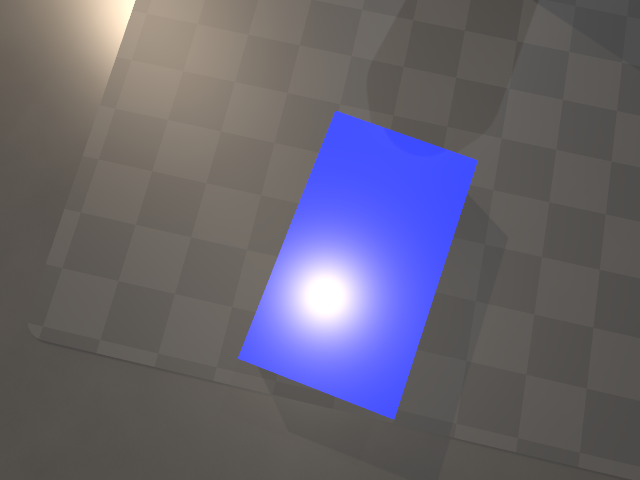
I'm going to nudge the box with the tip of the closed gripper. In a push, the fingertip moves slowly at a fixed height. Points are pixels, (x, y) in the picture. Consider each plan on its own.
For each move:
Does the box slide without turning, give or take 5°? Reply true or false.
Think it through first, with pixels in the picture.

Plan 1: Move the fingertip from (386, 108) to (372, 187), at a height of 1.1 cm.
Center of mass: (359, 259)
The line of the push goes through the center of mass.
That leaves almost no lever to turn it.
Answer: true

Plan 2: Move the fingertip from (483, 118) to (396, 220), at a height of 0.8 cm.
Center of mass: (359, 259)
Looking along the push, its line passes 0.2 cm left of the center of mass.
That leaves almost no lever to turn it.
Answer: true
